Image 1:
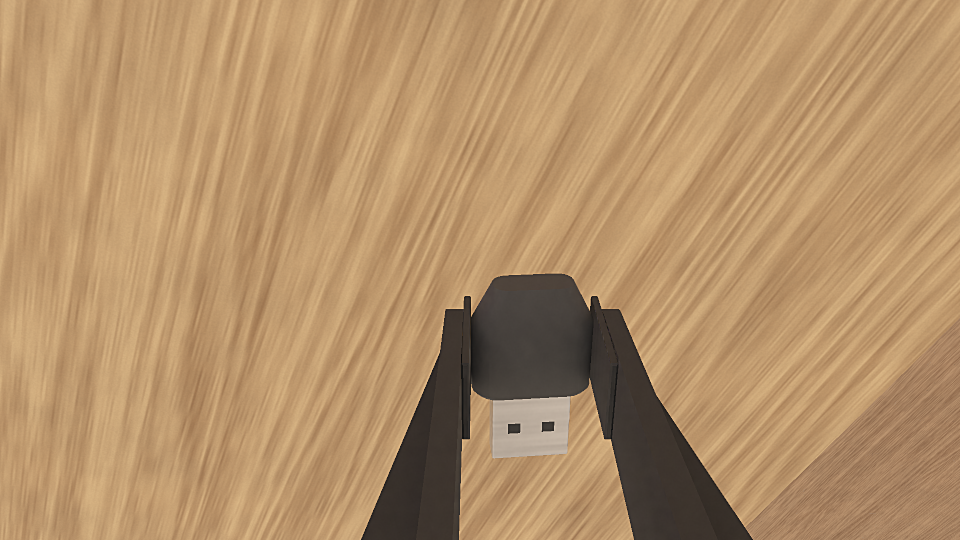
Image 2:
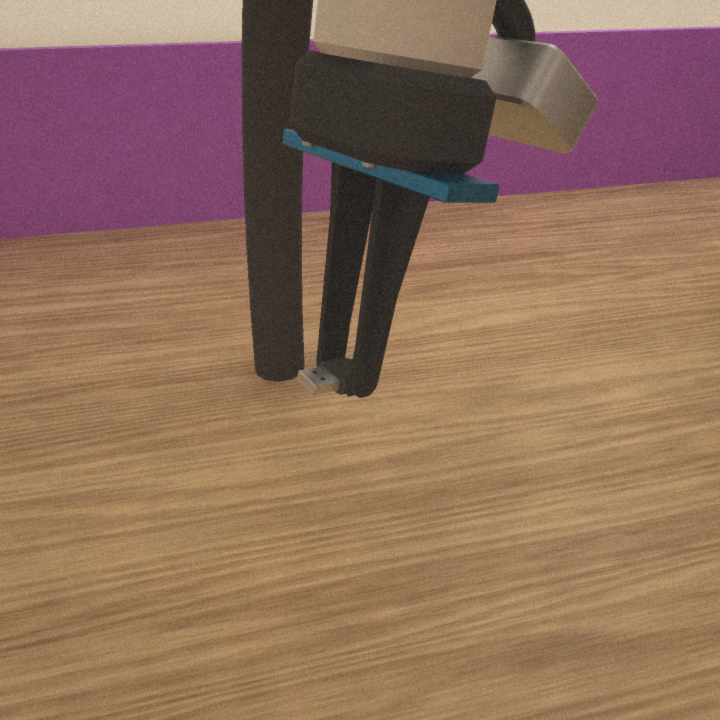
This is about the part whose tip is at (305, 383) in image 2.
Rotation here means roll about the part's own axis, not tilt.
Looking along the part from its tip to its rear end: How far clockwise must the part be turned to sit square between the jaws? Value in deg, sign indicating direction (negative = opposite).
-6
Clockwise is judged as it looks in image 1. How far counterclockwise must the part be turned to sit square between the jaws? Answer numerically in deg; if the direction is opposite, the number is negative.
-6
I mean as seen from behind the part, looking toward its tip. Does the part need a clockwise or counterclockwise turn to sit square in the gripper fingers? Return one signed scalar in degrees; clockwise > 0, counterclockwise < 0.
6
